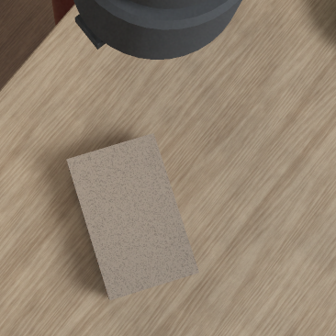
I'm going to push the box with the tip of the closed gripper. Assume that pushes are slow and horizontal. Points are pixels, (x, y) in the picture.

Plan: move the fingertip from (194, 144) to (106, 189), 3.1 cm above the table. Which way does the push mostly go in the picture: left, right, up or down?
left

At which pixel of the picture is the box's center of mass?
(130, 217)

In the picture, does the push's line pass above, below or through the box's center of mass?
Above it

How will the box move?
It slides, and turns counterclockwise by about 35° (seen from above).
